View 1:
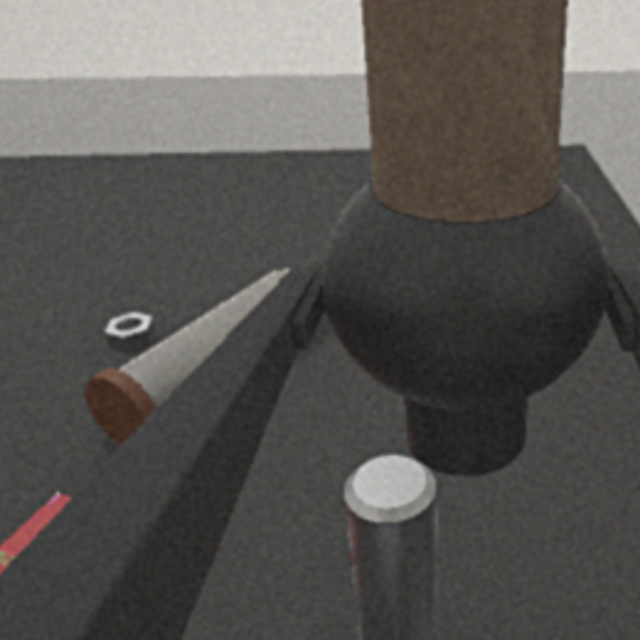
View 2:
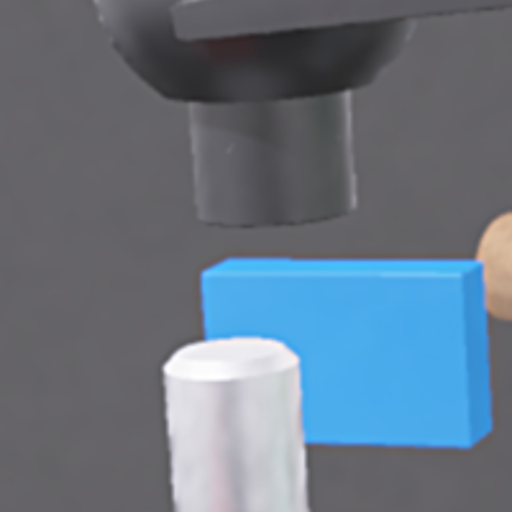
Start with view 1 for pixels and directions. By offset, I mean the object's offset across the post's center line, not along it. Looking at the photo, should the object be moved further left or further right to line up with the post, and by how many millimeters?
Further left, 16 mm
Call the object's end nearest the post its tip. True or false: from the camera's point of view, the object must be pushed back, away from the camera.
True
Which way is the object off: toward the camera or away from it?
Toward the camera, 6 mm.
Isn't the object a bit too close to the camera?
Yes
